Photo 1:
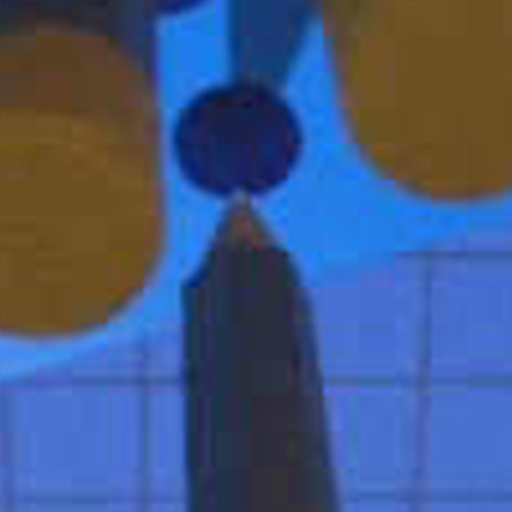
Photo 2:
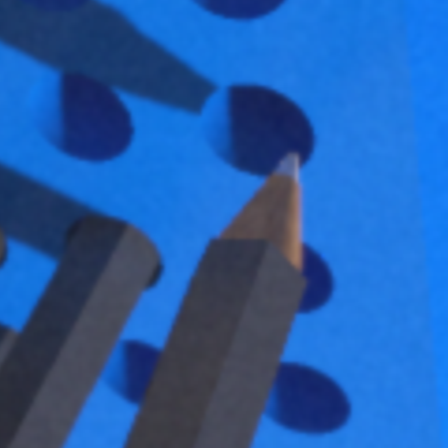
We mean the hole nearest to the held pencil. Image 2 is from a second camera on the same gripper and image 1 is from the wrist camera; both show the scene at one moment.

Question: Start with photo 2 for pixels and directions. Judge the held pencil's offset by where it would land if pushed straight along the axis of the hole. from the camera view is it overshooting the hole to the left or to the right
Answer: to the right
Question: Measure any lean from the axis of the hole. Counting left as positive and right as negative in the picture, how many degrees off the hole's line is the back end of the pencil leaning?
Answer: -3°
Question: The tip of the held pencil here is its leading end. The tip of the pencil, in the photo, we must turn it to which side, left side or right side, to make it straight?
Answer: right
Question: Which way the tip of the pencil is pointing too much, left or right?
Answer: It points too much to the left.
